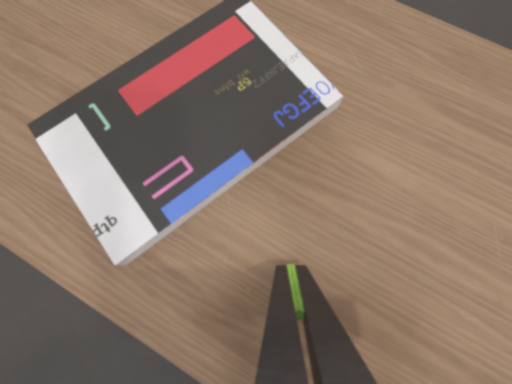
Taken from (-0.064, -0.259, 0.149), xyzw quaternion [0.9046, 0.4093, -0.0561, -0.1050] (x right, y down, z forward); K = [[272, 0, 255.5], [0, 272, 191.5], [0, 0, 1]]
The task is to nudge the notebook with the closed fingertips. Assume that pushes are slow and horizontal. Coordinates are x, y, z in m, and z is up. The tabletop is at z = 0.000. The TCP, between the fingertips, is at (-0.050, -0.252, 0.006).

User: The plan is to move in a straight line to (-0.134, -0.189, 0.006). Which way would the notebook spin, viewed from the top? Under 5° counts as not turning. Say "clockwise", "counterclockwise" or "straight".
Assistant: counterclockwise

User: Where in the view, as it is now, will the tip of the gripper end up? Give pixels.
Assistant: (271, 88)

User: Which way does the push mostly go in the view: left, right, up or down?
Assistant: up

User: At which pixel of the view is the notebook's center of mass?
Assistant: (188, 116)
